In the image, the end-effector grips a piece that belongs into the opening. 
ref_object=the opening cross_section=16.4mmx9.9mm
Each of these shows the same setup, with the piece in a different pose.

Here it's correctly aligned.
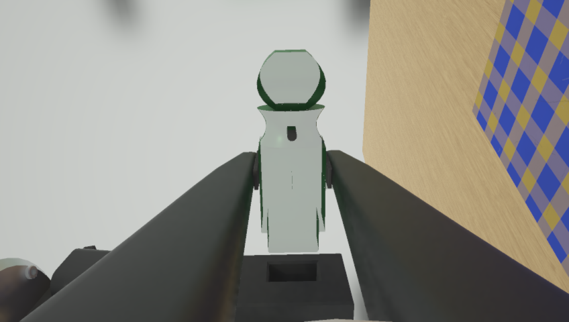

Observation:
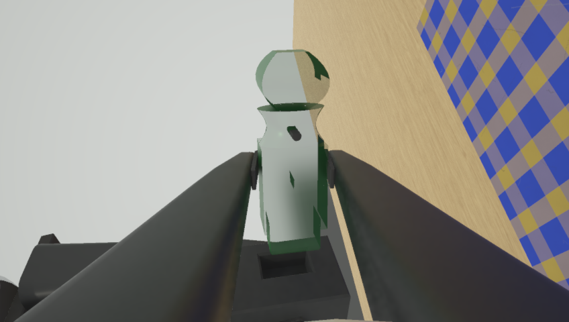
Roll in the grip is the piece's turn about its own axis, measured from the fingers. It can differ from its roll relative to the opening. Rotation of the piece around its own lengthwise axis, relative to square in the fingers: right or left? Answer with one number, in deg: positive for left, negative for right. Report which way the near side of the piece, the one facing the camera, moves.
-9
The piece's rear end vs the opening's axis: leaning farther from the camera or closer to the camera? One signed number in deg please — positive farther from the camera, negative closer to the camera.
15
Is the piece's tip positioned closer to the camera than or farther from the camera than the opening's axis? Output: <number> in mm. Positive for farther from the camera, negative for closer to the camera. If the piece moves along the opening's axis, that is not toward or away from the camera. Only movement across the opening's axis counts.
0.4
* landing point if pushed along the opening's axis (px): (292, 261)

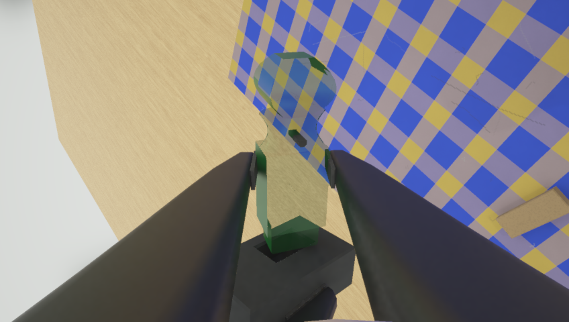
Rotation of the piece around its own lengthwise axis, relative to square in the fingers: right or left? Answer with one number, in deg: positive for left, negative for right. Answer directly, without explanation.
-18
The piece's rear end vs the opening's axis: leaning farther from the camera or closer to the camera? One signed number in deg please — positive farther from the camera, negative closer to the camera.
-3
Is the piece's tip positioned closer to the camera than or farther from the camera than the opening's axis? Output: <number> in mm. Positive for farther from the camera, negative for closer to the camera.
0.4
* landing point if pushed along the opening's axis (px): (290, 243)

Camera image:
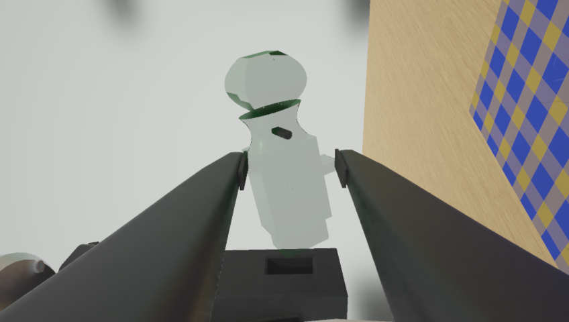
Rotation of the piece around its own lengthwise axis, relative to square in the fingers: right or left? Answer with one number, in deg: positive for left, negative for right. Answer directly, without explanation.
-26
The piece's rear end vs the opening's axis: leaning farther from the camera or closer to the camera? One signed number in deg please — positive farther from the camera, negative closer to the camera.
-1
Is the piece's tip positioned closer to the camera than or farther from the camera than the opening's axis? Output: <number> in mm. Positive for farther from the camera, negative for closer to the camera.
-5.3
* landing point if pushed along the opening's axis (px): (301, 273)

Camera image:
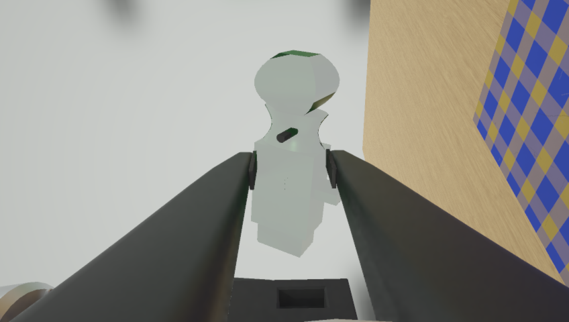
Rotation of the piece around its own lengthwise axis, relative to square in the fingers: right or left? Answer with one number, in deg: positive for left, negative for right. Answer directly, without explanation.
29
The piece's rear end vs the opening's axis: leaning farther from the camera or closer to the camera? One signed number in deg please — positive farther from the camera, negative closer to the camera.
-3
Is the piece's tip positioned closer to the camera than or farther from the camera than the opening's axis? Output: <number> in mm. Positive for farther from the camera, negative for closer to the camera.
-0.4
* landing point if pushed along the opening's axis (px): (286, 297)
